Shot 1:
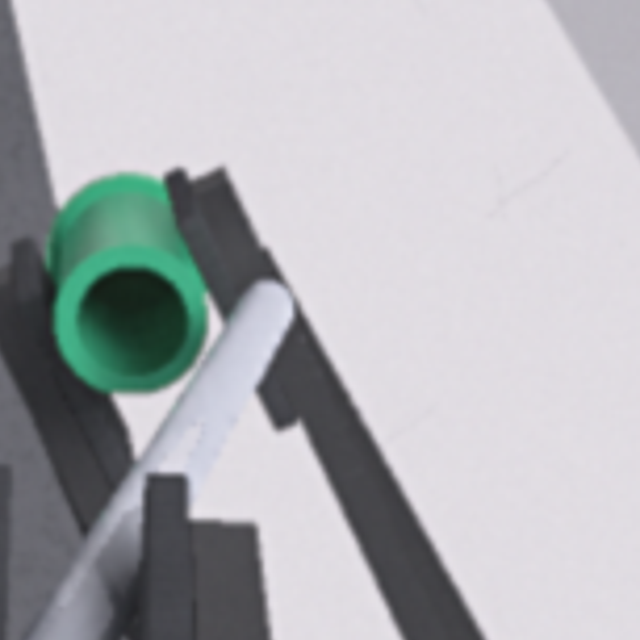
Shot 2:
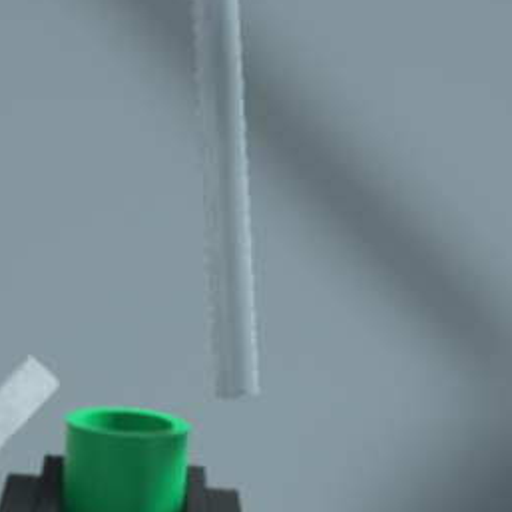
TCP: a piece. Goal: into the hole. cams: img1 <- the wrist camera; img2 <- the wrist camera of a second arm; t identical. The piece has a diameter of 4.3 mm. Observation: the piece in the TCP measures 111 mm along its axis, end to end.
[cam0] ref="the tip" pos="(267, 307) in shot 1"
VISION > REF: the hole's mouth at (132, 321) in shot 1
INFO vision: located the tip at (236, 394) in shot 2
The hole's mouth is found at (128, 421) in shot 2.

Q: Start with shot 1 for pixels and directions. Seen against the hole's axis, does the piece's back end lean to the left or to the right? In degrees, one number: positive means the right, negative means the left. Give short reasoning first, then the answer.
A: Tip at (267, 307)
50 mm back along its center line: (186, 445)
If it were straight, that would be at (310, 447)
The difference has a component of 123.2 px to the left
At about 15.6 px/mm, that's 123.2 / 15.6 = 7.9 mm
Its back end leans asin(7.9 / 50) = 9° that way, so its tip points to the right
Final answer: -9
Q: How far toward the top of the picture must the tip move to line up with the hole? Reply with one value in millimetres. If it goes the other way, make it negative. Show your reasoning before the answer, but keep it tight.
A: Tip at (267, 307), hole at (132, 321)
Gap along the axis ≈ 4.4 mm
Pushed straight in, it lands at (264, 298)
Its miss has a component of 20.4 px toward the top of the picture
Scale that way ≈ 11.95 px/mm
Offset = 20.4 / 11.95 = 1.7 mm
Final answer: -1.7
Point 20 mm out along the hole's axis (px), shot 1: (135, 369)
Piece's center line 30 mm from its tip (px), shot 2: (219, 80)
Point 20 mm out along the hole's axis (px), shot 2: (141, 223)
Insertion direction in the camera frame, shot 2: [-0.10, 0.94, 0.32]
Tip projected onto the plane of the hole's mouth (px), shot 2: (232, 436)
